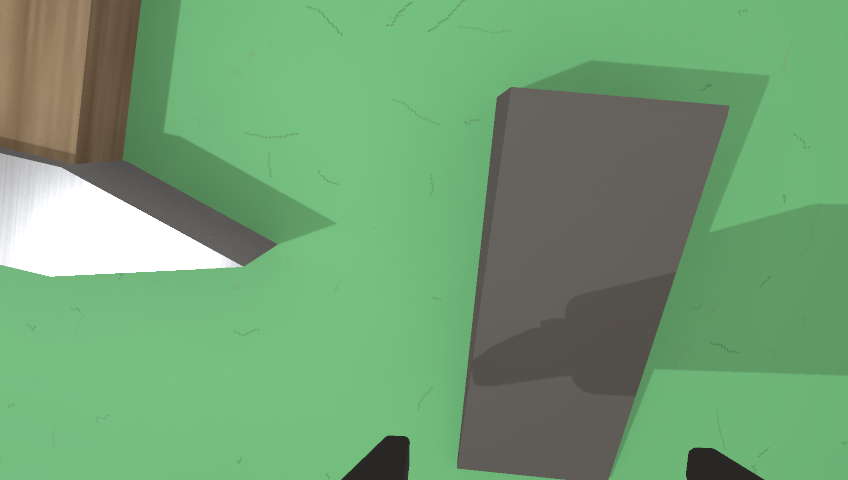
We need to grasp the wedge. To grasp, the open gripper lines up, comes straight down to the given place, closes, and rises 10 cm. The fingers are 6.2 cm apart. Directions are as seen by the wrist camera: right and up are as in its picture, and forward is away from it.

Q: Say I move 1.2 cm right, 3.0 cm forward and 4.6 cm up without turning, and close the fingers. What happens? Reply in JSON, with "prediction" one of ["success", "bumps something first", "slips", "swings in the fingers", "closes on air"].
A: {"prediction": "success"}

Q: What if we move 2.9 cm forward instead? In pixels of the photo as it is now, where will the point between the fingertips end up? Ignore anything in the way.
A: (524, 416)

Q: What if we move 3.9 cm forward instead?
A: (517, 406)
